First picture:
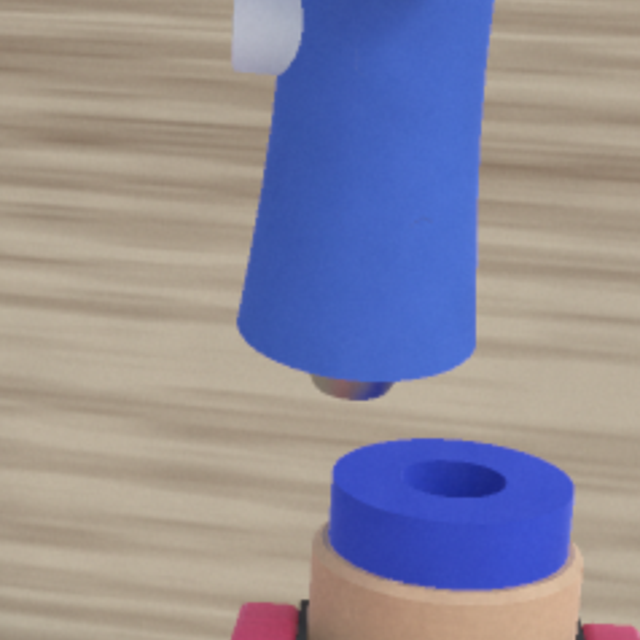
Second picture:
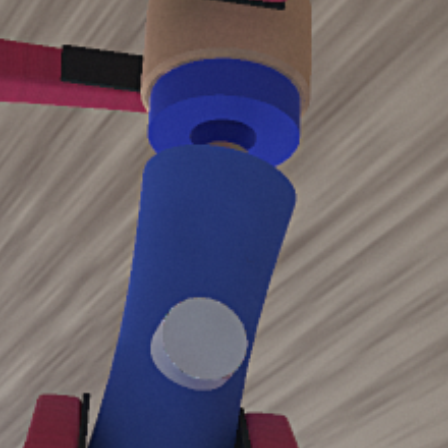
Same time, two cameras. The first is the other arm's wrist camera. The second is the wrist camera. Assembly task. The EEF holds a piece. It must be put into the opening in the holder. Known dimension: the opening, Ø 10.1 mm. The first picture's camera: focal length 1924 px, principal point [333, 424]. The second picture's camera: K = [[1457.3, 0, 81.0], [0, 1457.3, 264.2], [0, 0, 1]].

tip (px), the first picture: [351, 383]
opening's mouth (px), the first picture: [453, 478]
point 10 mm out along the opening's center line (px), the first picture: [461, 377]
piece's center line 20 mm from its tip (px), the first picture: [371, 176]
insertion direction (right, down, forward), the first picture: [-0.06, 0.95, 0.32]
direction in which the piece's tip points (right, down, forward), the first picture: [-0.08, 0.89, 0.45]
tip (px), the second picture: [226, 155]
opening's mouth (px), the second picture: [223, 137]
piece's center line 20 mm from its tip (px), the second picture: [199, 278]
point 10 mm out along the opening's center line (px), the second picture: [220, 195]
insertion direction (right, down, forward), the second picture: [0.08, -0.89, 0.45]
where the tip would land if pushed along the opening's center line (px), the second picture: [228, 99]
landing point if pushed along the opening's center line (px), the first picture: [345, 480]

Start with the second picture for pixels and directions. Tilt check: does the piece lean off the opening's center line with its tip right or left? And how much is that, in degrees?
8° right

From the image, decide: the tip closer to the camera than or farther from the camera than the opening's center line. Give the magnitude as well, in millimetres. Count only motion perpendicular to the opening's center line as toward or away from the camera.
10.3 mm closer

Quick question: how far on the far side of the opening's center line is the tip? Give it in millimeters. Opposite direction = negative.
-10.3

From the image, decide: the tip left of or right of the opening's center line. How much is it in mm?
0.5 mm right
